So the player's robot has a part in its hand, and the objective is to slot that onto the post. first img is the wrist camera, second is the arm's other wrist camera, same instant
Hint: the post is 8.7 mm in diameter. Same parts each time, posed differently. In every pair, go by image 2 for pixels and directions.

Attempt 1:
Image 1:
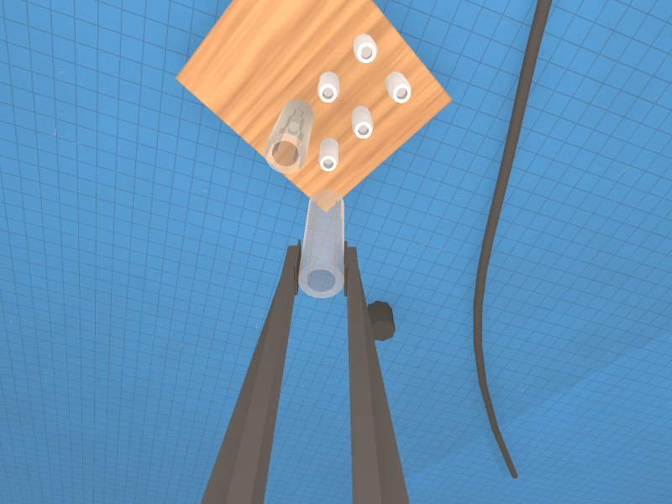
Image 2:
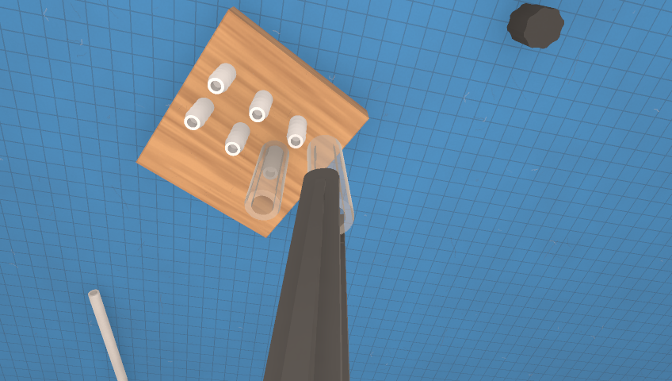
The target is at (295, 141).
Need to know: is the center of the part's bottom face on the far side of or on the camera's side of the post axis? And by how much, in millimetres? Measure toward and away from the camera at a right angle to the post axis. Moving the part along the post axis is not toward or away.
2.2 mm to the camera's side
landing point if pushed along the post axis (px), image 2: (324, 139)

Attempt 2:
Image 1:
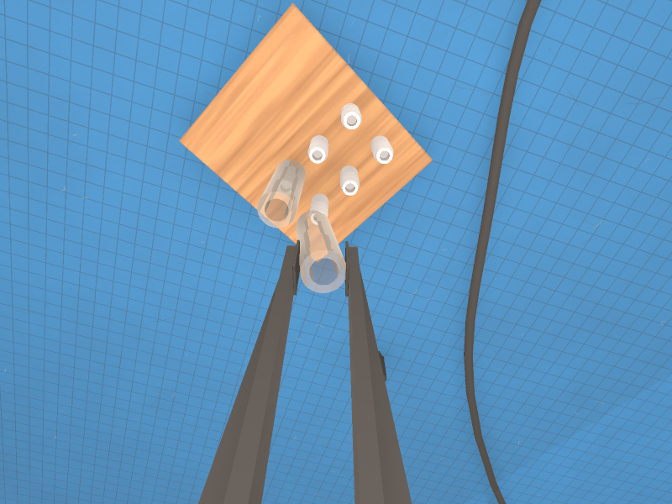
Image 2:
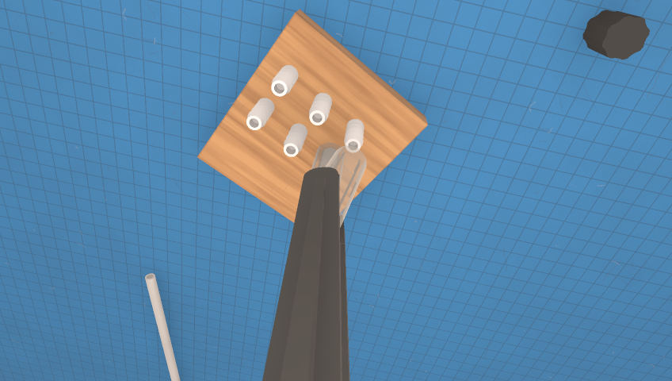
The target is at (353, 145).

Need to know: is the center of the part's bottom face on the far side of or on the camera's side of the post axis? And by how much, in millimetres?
1.8 mm to the far side
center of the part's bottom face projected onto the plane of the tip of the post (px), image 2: (351, 149)

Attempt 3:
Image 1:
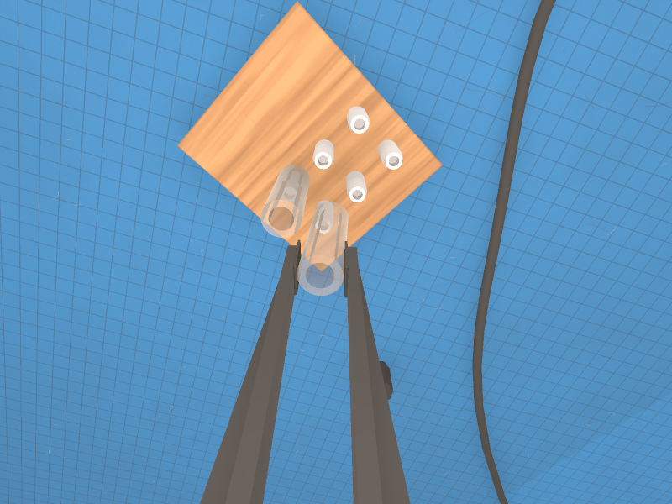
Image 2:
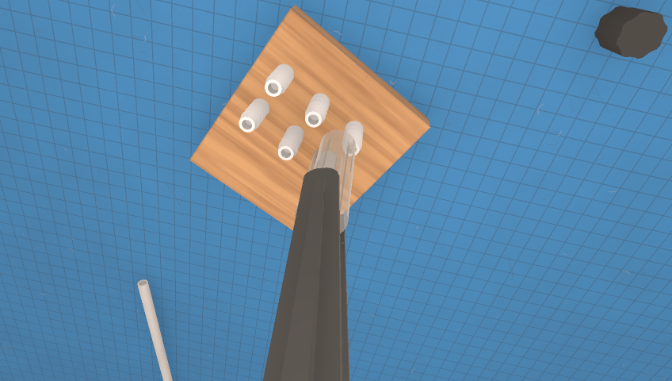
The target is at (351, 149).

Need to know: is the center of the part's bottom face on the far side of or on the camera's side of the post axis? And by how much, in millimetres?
1.8 mm to the camera's side
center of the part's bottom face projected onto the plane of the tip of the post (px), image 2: (338, 142)

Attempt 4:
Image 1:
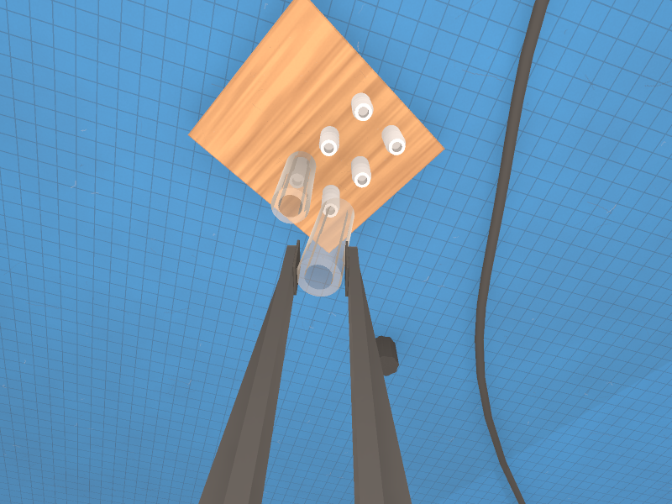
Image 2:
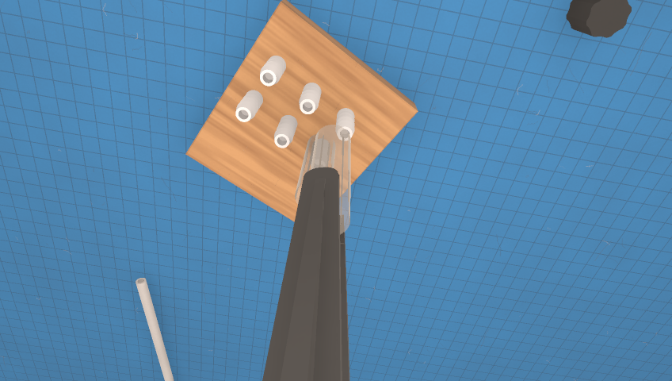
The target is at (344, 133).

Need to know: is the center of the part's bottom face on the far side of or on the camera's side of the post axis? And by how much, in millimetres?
2.3 mm to the camera's side
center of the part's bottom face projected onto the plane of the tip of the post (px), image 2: (334, 128)

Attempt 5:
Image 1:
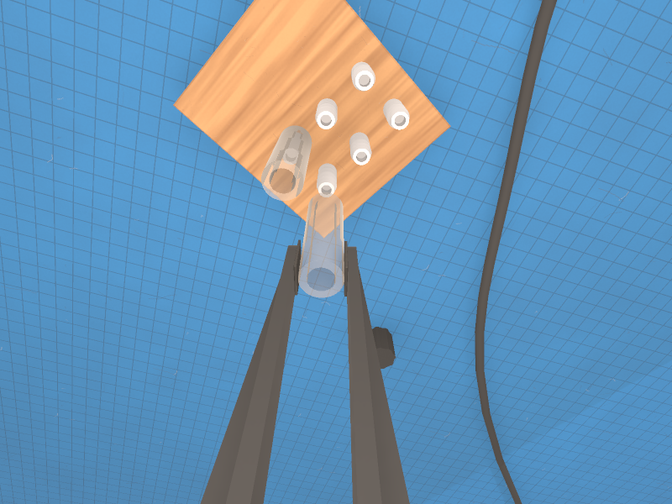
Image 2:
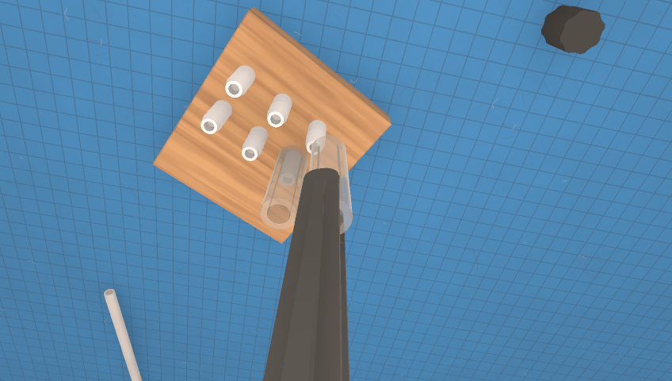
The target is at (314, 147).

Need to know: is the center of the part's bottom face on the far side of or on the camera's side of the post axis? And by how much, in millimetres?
1.4 mm to the camera's side
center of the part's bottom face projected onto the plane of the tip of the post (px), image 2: (328, 146)

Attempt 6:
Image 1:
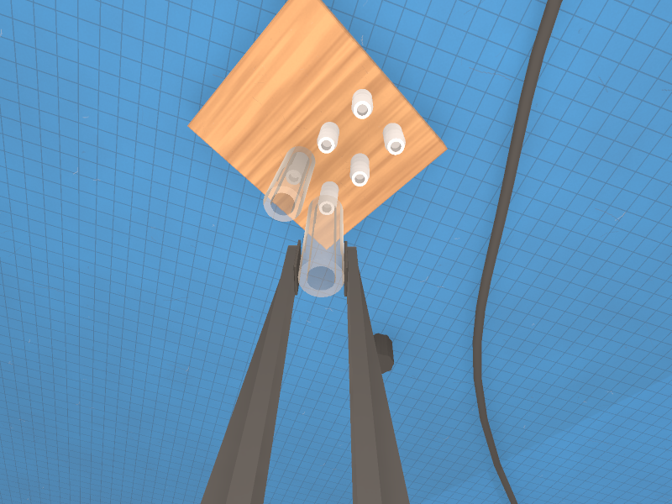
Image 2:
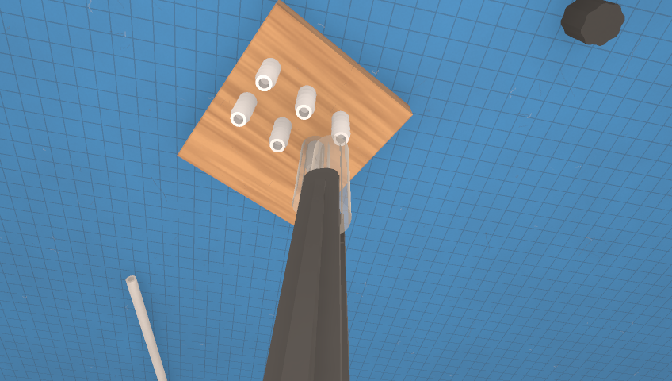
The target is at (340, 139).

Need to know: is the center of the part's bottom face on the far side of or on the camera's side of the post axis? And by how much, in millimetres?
0.1 mm to the far side
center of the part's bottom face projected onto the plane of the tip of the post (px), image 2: (331, 139)
